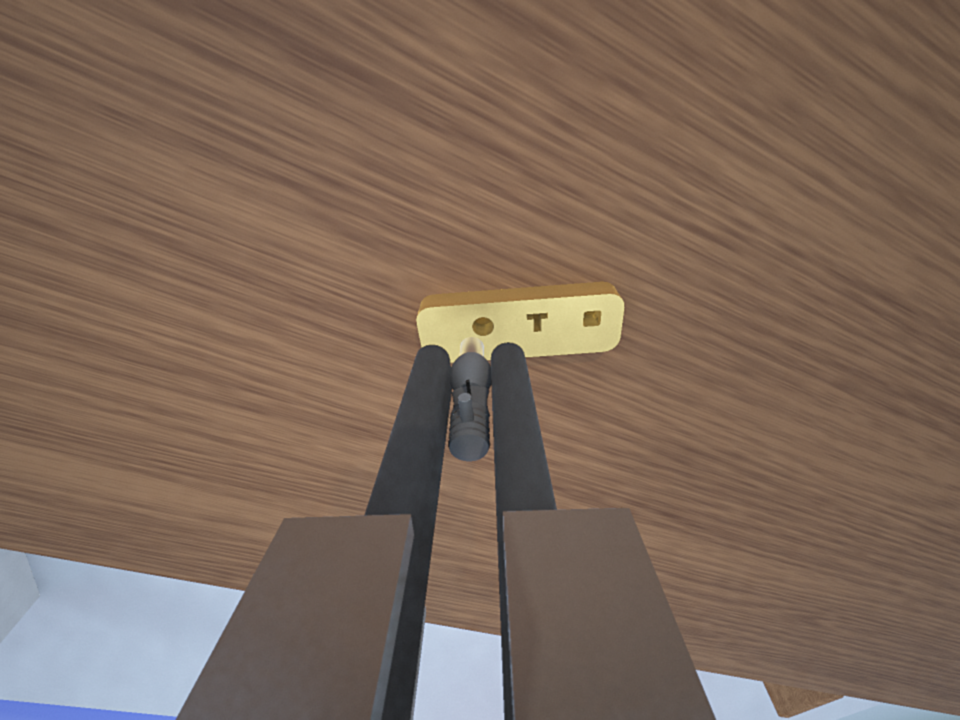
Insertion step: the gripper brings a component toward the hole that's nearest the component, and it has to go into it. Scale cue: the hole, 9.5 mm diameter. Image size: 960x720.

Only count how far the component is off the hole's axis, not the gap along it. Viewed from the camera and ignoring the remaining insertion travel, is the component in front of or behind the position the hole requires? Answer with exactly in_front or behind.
in_front
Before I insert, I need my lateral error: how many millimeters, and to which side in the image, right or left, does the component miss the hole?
4 mm, left
